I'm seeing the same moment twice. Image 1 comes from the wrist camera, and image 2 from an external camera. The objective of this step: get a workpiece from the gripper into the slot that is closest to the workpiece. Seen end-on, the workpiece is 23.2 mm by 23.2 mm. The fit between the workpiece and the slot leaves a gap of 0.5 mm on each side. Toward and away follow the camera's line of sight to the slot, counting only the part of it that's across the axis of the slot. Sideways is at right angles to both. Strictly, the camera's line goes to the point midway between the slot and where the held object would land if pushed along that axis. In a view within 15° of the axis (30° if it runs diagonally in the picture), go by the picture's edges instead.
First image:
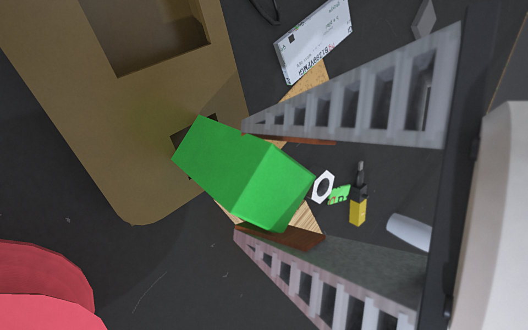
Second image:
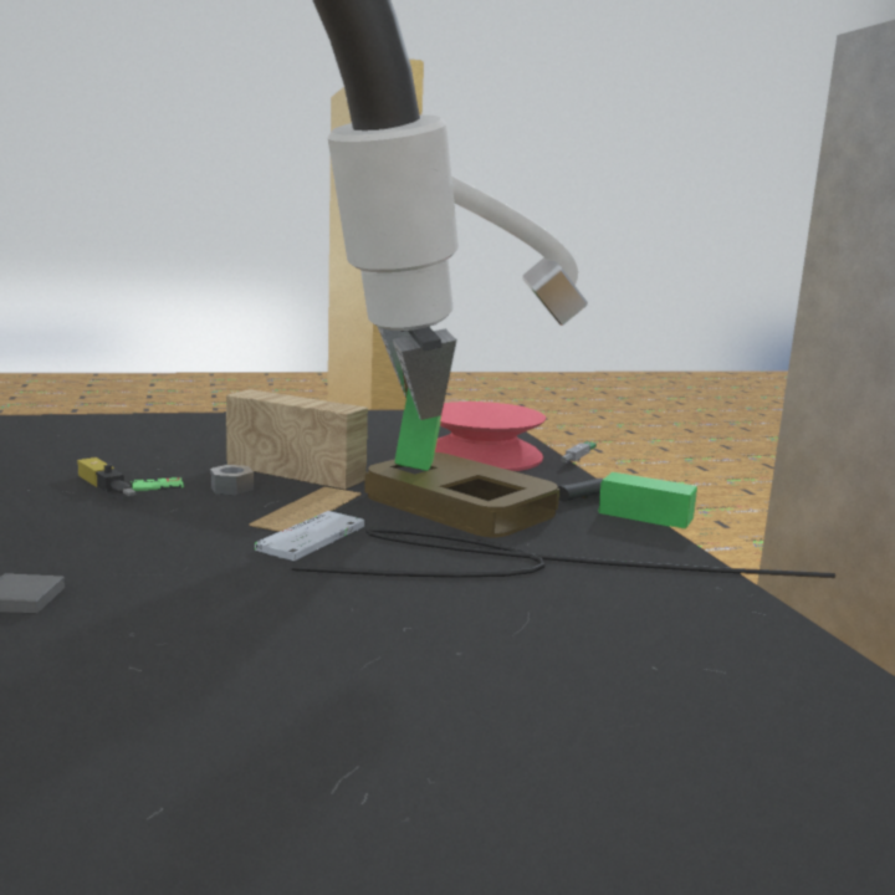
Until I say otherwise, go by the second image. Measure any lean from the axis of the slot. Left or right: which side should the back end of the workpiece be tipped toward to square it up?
Left
